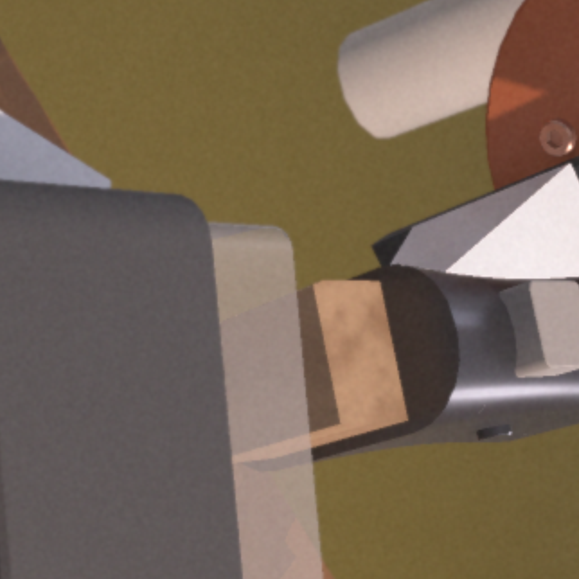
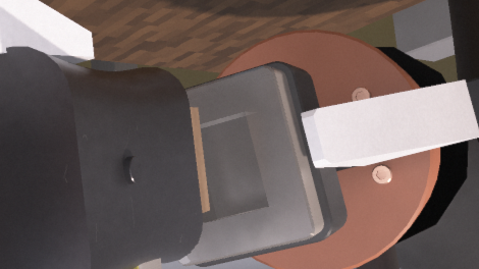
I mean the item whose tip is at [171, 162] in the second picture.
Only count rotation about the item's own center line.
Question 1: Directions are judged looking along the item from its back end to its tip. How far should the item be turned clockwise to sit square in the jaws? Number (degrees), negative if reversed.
0

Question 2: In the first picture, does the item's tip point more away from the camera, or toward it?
toward

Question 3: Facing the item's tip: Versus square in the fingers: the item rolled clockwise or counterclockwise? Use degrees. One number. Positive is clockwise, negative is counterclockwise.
0
